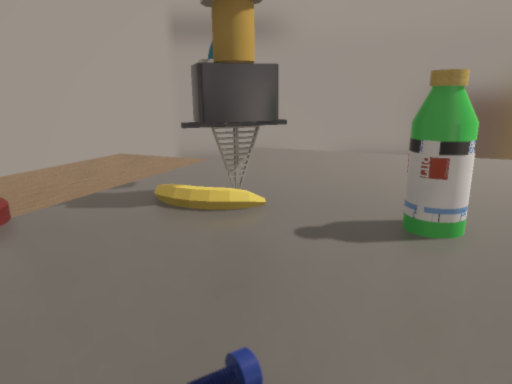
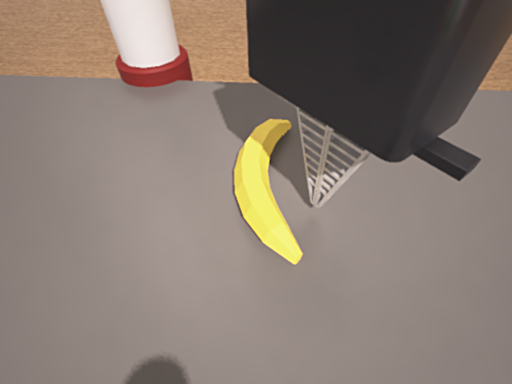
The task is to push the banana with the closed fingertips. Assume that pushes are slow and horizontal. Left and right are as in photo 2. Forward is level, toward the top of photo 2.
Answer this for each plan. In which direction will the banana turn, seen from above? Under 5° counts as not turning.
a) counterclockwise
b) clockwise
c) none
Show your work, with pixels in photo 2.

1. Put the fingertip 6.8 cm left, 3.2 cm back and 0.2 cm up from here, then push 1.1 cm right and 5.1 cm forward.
Center of mass: [260, 171]
Path: [217, 242] to [237, 184]
Looking along the push, its line passes 1.4 cm left of the center of mass.
The fingertip meets that side 60° from head-on, so it slides along it, and the force ends up near the center of mass.
Answer: c
